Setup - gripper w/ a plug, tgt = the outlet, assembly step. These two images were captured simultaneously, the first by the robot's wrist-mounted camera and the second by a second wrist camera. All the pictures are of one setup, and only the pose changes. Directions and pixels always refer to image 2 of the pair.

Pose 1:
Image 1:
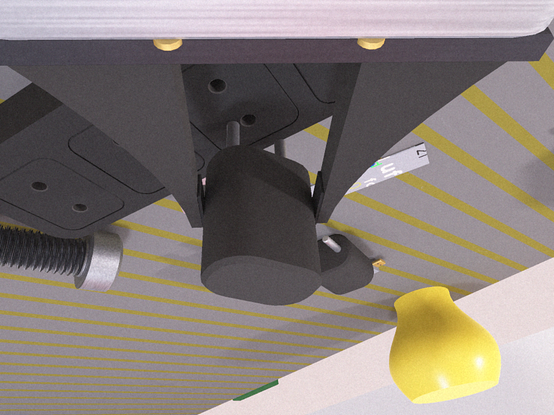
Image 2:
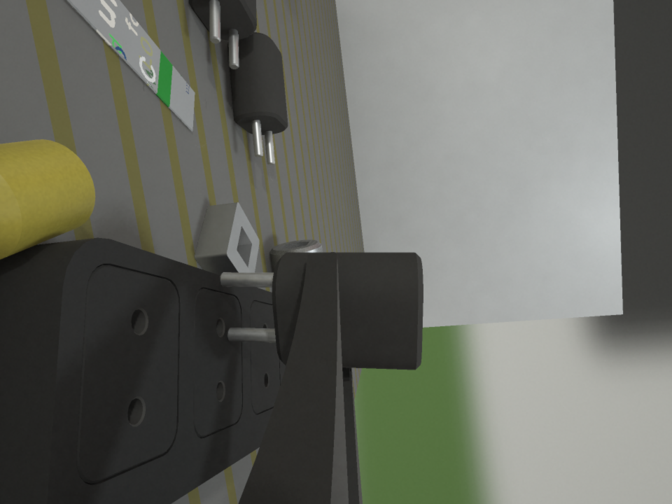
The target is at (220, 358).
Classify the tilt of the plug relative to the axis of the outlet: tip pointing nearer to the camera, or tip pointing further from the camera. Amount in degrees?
Nearer, 3.9°
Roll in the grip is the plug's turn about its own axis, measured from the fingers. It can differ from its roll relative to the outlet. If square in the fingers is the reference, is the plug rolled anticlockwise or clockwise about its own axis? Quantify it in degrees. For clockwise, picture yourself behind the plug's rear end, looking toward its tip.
Clockwise, 28.1°
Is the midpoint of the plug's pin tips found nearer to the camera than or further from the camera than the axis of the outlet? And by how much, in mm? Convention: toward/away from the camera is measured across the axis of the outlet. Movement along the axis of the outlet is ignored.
Further, 1.2 mm
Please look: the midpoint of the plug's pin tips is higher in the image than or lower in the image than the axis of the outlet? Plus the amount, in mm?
Higher, 15.5 mm
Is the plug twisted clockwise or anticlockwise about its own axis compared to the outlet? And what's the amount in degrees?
Anticlockwise, 30.5°

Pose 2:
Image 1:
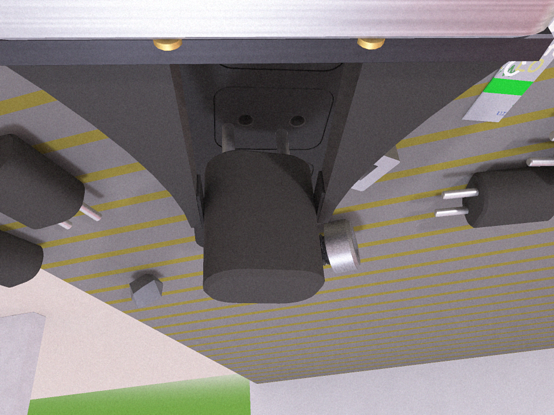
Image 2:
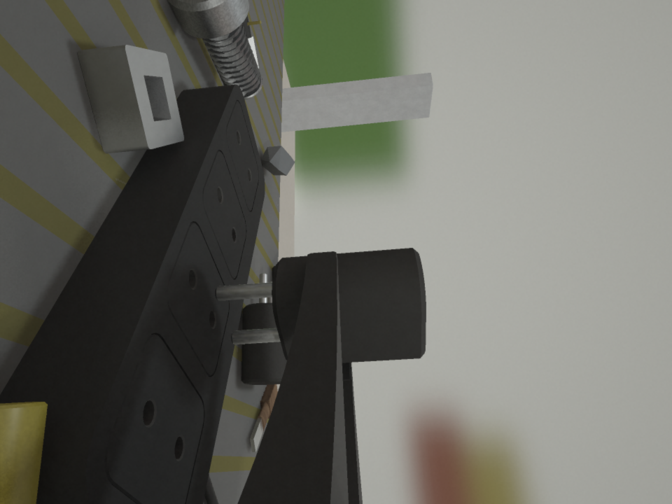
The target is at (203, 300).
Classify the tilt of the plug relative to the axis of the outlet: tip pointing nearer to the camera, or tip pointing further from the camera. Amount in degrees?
0.0°
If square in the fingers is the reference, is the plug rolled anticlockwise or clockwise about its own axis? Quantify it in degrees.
Clockwise, 10.6°
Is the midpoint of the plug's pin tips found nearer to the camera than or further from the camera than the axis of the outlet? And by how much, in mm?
Further, 3.7 mm
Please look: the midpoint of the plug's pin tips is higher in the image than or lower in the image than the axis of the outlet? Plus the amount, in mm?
Lower, 5.5 mm
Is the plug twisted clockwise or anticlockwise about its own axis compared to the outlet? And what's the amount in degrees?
Clockwise, 7.7°

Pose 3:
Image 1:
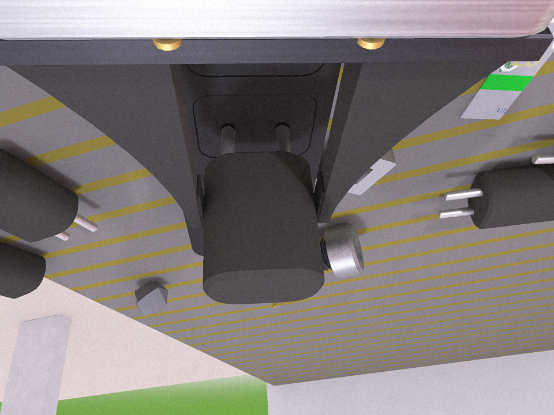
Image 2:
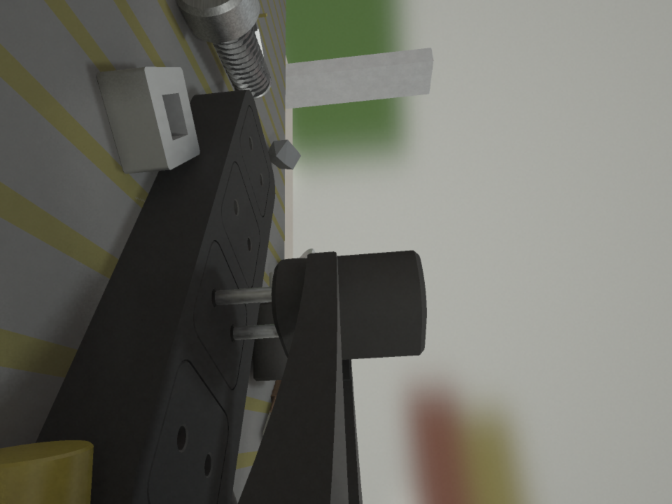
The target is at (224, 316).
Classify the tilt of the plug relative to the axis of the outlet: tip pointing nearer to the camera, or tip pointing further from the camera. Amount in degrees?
0.0°
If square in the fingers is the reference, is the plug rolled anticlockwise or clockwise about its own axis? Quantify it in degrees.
0.0°
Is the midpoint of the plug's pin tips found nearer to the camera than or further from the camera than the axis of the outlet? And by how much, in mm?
0.0 mm
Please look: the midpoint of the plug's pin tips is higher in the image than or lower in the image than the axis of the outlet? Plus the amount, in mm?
0.0 mm
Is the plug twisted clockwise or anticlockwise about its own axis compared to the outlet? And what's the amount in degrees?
0.0°

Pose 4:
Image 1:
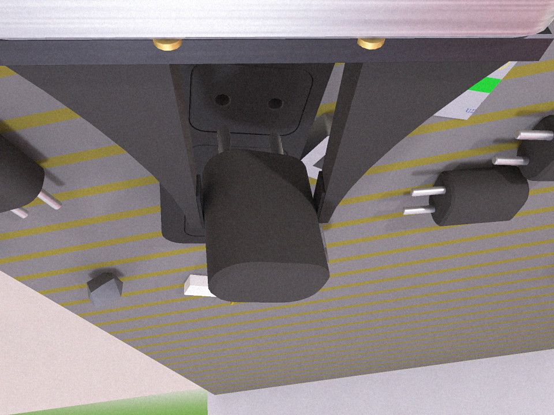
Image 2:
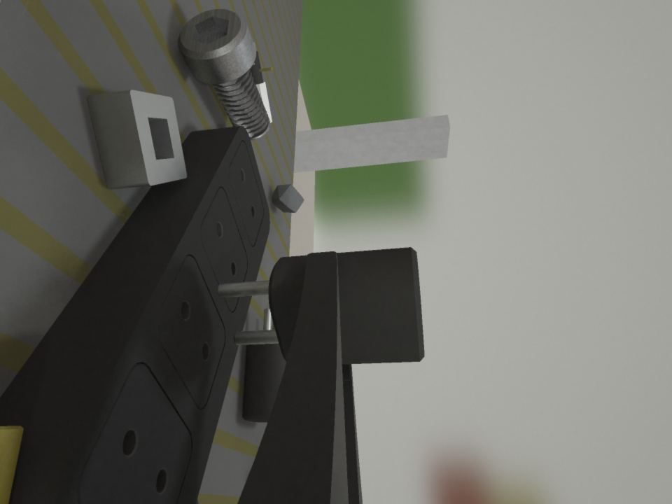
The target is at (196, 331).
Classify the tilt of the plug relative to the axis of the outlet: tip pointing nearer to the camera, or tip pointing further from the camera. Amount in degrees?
Further, 2.9°
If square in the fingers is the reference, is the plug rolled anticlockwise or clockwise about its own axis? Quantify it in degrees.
Clockwise, 17.0°
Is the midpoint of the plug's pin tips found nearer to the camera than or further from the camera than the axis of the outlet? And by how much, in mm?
Further, 3.9 mm
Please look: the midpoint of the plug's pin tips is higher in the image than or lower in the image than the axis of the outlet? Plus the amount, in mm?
Higher, 4.5 mm
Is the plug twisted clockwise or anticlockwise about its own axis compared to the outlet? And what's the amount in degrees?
Clockwise, 9.1°

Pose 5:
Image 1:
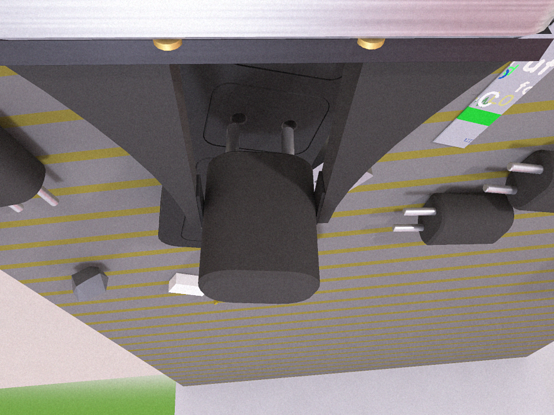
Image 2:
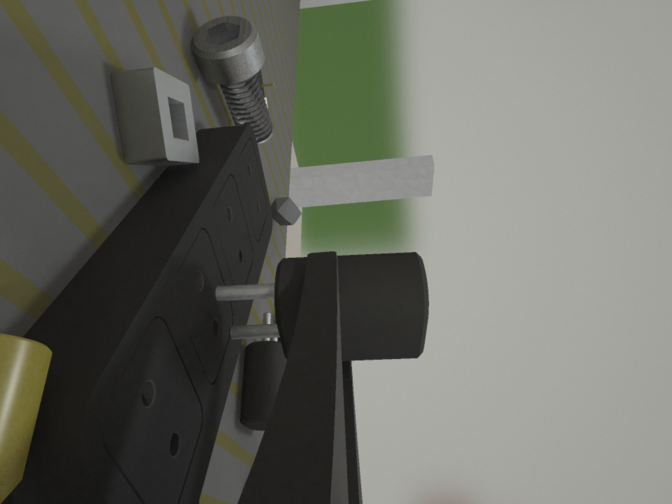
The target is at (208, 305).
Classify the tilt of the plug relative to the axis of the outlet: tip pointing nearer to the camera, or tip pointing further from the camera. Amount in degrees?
Nearer, 2.8°
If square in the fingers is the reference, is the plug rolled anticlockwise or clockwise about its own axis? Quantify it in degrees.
Clockwise, 3.3°
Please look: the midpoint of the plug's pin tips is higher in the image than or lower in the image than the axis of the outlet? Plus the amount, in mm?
Lower, 2.9 mm
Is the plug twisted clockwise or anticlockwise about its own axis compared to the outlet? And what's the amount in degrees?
Anticlockwise, 9.6°

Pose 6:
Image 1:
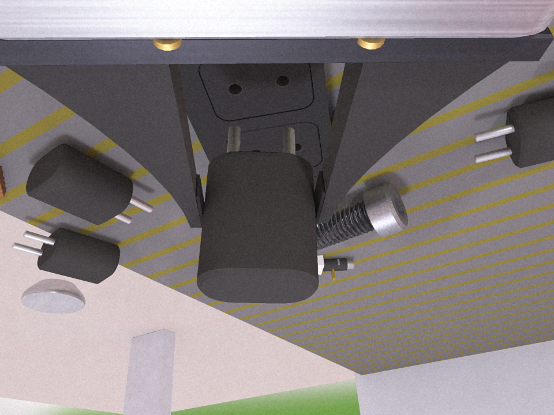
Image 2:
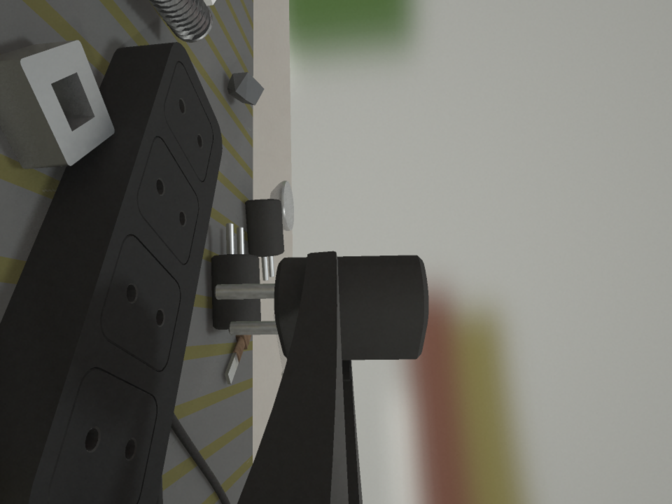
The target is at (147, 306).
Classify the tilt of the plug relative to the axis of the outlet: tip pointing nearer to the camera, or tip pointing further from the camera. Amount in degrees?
Nearer, 3.5°
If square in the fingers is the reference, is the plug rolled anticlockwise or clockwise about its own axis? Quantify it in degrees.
0.0°
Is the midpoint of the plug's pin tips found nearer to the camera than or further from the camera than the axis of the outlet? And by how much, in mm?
Nearer, 1.7 mm
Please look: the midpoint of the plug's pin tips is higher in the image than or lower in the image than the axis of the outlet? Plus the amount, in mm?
Lower, 2.4 mm
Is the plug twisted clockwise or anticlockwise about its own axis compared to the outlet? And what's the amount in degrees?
Clockwise, 12.3°
